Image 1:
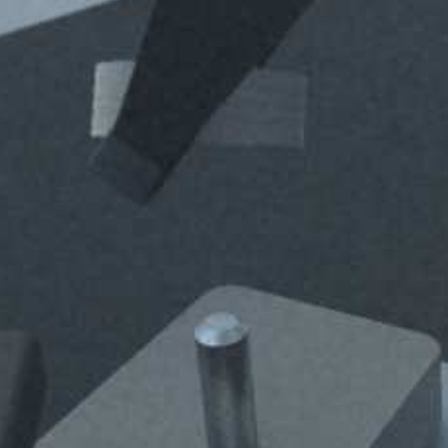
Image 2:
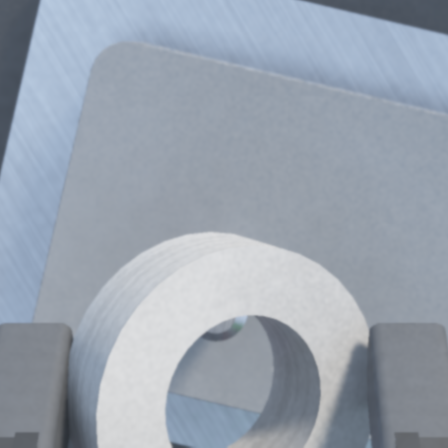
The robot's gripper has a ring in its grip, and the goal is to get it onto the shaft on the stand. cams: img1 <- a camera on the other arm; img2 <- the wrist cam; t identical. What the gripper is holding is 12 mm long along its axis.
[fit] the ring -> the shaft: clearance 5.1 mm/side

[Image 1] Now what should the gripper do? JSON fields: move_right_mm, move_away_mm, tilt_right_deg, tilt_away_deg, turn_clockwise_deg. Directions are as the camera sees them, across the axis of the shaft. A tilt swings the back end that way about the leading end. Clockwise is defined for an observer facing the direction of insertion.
{"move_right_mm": 0.6, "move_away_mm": 0.2, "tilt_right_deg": -9, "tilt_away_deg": -25, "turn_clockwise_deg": 0}

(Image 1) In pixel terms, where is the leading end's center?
(198, 143)

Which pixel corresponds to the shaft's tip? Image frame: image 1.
(220, 322)

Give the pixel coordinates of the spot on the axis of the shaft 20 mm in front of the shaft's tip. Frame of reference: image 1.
(210, 226)

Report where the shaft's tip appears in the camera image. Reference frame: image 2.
(216, 312)

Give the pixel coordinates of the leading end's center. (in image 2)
(202, 376)

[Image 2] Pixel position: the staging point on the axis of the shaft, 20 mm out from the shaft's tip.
(210, 346)

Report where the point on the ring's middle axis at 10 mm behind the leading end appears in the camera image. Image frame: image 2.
(236, 396)

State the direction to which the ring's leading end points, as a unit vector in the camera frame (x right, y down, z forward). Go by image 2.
[-0.45, 0.00, 0.90]

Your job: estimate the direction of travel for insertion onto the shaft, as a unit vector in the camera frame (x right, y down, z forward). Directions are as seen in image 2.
[0.00, -0.02, 1.00]

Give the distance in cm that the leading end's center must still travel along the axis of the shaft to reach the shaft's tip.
3.64 cm

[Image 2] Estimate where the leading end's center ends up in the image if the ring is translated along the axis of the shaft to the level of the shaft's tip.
(213, 309)

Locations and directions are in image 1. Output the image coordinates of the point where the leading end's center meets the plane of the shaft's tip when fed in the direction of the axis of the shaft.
(217, 323)

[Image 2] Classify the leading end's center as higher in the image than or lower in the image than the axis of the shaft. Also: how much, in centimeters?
0.05 cm higher

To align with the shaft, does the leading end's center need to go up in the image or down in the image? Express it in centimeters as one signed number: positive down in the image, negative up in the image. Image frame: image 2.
+0.05
